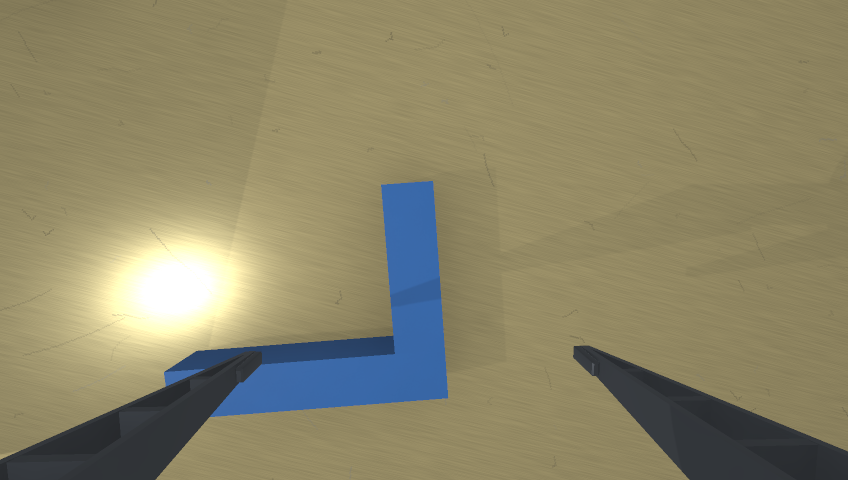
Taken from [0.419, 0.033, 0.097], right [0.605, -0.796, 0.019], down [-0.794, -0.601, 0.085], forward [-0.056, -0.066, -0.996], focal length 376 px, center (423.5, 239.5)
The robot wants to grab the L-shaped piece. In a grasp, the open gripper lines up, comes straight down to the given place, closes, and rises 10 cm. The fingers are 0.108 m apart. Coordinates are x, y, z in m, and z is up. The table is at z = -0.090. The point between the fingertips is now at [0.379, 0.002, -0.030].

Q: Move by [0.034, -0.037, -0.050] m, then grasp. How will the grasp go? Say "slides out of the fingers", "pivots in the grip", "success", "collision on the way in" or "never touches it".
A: collision on the way in

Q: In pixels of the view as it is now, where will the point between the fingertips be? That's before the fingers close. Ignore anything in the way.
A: [521, 304]
